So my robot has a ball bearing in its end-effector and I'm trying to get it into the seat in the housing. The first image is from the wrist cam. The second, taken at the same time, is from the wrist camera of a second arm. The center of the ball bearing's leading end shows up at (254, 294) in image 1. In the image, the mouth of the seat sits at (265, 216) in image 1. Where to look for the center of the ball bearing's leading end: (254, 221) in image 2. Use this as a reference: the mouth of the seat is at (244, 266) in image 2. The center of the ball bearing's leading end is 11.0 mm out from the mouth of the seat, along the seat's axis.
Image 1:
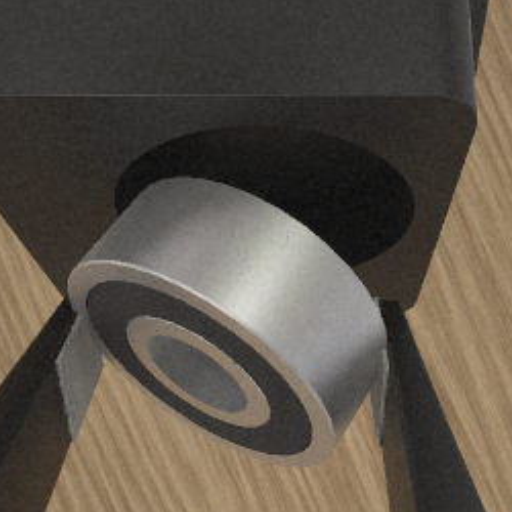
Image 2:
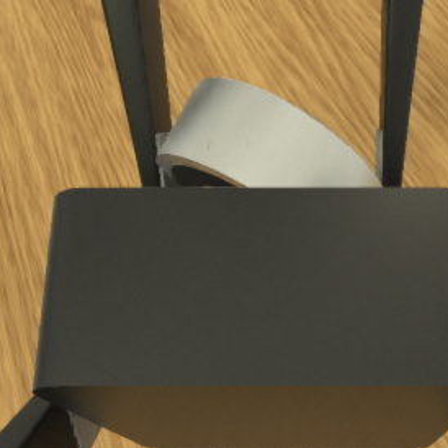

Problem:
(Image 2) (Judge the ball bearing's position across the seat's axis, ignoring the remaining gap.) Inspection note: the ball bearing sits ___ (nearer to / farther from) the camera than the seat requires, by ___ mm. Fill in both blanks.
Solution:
Farther from, 3 mm

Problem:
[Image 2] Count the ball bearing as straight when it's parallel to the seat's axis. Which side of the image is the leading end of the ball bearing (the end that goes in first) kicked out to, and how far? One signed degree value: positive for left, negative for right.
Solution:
27°

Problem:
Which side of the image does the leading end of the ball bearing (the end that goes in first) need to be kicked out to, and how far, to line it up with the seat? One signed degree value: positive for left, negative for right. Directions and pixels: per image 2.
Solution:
-27°

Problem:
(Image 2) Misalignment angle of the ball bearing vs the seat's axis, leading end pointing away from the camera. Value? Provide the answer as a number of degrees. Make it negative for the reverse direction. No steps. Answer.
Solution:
16

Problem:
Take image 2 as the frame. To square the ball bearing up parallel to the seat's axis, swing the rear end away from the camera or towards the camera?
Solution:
Away

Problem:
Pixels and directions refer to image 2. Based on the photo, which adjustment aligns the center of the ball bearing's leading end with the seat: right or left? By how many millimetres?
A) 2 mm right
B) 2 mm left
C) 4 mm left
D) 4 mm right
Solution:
B
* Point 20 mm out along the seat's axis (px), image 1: (261, 346)
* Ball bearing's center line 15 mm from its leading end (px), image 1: (198, 373)
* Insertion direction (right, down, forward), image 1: [0.02, -0.95, 0.31]
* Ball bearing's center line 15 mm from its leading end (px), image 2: (291, 154)
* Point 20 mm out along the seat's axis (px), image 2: (247, 171)
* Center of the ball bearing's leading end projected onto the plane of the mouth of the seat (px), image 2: (253, 273)
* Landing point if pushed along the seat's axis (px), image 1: (257, 226)

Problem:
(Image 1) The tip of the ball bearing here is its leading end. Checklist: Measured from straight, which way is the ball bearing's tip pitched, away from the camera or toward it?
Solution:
The tip is pitched 10° away from the camera.

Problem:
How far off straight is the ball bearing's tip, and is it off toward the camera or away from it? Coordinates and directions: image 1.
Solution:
10°, away from the camera
